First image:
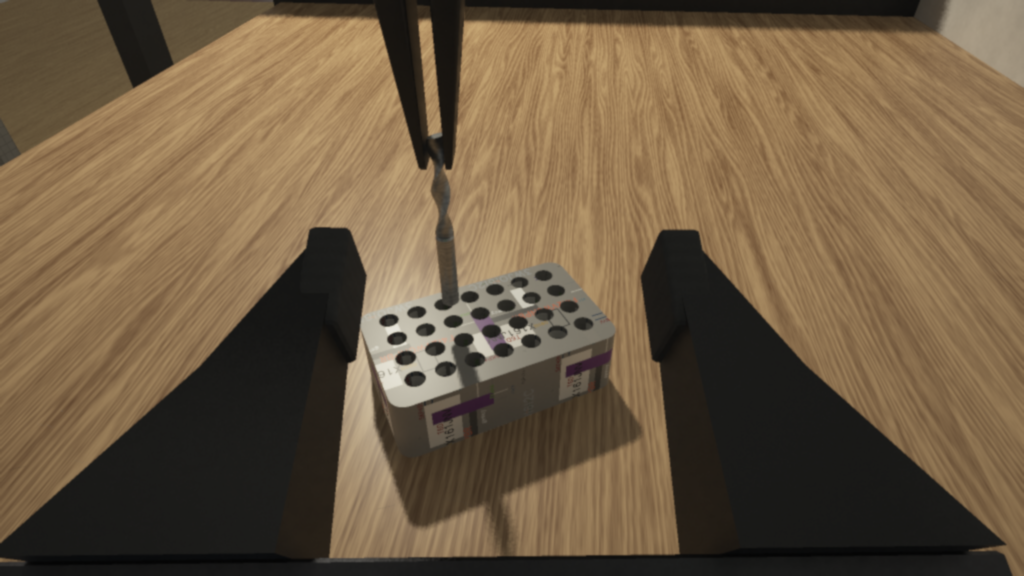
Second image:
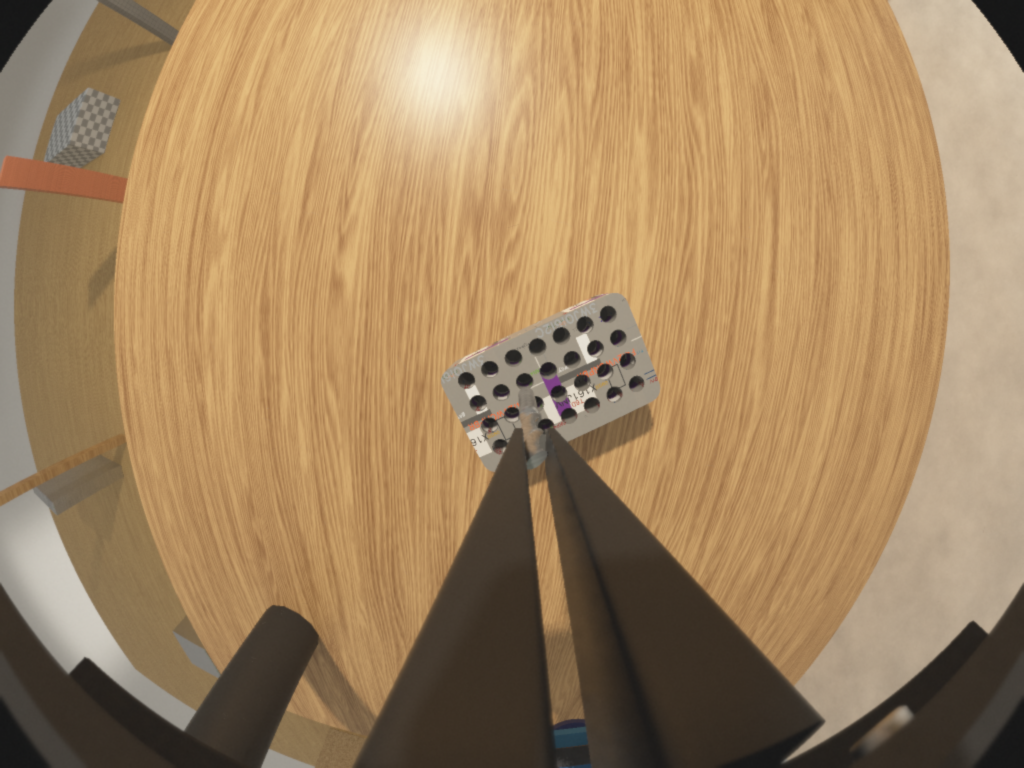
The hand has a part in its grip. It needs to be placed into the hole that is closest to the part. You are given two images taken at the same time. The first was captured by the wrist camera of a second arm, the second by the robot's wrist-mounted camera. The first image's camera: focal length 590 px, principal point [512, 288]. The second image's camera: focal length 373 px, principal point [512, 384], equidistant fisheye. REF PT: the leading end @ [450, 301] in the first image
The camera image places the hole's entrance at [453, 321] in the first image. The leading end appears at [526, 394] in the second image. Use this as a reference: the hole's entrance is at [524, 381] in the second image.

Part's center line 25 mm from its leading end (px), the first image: [446, 258]
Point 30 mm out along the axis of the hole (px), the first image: [448, 272]
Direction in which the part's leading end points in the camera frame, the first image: [0.01, 0.78, 0.62]
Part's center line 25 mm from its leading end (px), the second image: [528, 407]
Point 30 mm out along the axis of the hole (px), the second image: [526, 394]
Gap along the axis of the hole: 16 mm
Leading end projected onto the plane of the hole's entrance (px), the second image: [525, 387]
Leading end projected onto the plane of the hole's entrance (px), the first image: [453, 326]
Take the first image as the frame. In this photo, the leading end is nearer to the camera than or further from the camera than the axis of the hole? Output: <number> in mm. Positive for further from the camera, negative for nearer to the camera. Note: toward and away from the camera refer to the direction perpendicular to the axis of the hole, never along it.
-3
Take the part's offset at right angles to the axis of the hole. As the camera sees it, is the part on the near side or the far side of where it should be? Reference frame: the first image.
the near side
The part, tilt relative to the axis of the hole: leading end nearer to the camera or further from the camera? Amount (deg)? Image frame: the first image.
0°
